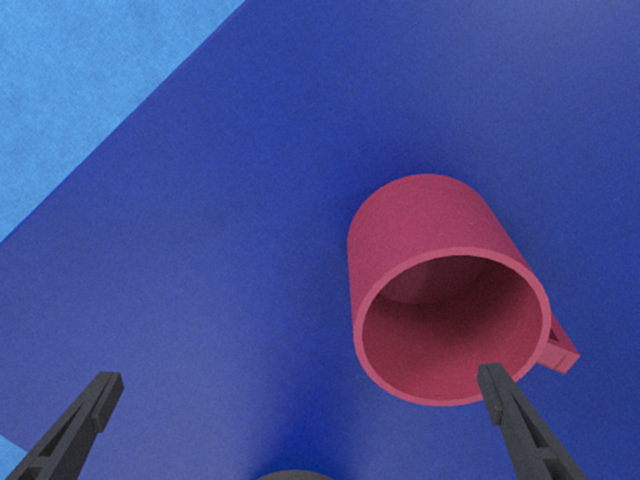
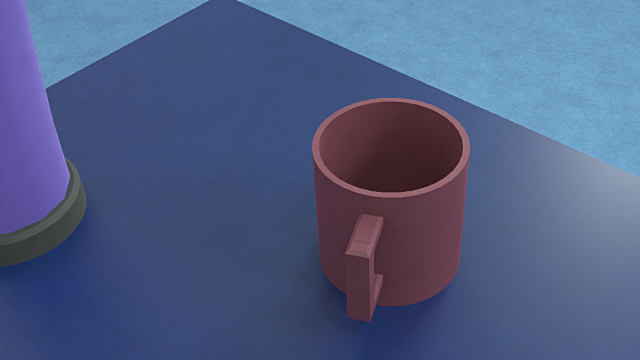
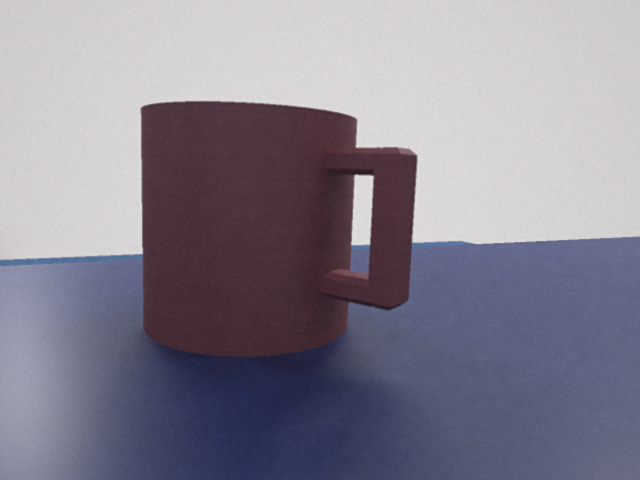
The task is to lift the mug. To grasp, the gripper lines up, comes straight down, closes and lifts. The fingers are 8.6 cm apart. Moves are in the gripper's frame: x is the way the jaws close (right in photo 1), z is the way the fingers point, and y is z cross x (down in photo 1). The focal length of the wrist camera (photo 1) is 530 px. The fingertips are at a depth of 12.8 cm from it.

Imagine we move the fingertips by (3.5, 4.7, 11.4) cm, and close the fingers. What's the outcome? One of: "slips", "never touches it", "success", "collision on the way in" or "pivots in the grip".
success

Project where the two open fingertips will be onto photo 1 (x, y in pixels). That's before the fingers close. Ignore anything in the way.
(298, 288) and (480, 284)

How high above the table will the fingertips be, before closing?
5.0 cm

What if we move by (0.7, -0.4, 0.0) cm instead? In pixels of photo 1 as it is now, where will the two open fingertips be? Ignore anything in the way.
(148, 367) and (508, 358)

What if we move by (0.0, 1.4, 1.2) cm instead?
(148, 387) and (461, 380)
